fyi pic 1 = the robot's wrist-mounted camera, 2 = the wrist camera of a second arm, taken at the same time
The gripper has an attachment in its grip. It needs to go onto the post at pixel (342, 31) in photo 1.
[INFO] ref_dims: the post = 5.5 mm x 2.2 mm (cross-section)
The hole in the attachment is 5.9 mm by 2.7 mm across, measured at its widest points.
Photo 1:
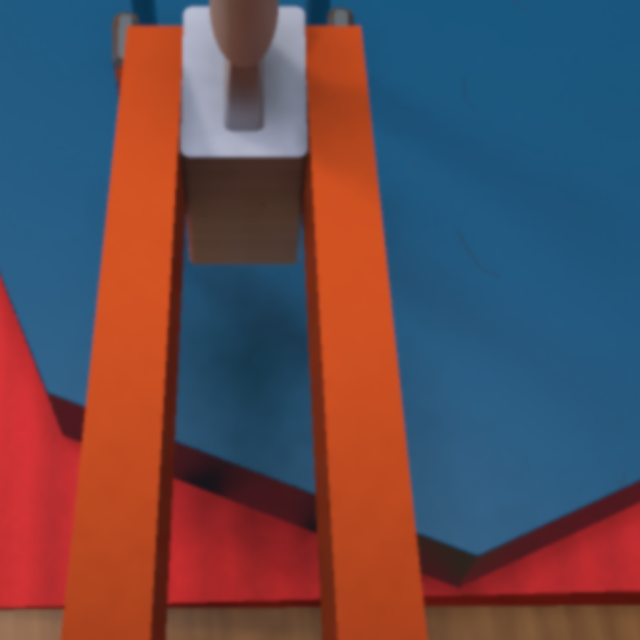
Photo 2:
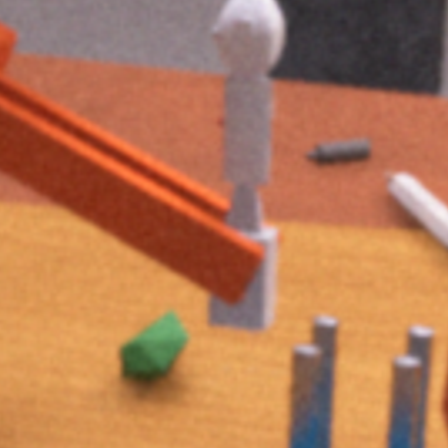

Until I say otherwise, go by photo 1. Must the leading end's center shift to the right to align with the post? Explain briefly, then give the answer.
Leading end at (244, 197), post at (342, 31)
Gap along the axis ≈ 0.2 mm
Pushed straight on, it lands at (244, 197)
Its miss has a component of 87.7 px to the left
Scale that way ≈ 12.34 px/mm
Offset = 87.7 / 12.34 = 7.1 mm
Answer: Yes

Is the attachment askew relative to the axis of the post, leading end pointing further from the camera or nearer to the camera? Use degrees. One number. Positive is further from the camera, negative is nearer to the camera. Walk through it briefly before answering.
If it were straight, the attachment would be seen about 25° from end-on
It's seen about 25° from end-on
Its back end leans 25 - 25 = 0°
Answer: 0

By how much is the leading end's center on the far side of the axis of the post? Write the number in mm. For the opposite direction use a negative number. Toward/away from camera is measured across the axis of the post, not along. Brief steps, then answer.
Photo 1: leading end at (244, 197), post at (342, 31)
Photo 2: leading end at (241, 323), post at (306, 346)
Let g be the gap along the axis, d the offset away from photo 1's camera, and s the offset to the right in photo 1
s ≈ -7.1 mm
In photo 1 it looks -13.7 mm out along the axis: 0.52 g + 0.85 d + 0.05 s = -13.7
In photo 2 it looks 3.9 mm out along the axis: 0.94 g - 0.1 d - 0.32 s = 3.9
Solving: g = 0.1 mm, d = -15.7 mm
Answer: -15.7

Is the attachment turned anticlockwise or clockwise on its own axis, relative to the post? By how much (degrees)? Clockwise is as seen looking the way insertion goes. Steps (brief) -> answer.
Across its leading end, its midline runs from (190, 197) to (297, 197)
Matched to the post, that would run from (190, 198) to (297, 195)
So it's rolled about 1° clockwise
Answer: Clockwise, 1 deg

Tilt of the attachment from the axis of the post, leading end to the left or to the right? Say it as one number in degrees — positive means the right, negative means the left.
0
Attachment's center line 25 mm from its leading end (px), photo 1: (244, 31)
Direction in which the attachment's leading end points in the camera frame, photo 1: [0.00, 0.47, 0.88]
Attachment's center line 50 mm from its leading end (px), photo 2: (248, 67)
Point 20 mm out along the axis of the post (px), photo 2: (311, 244)
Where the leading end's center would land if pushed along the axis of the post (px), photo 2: (241, 324)
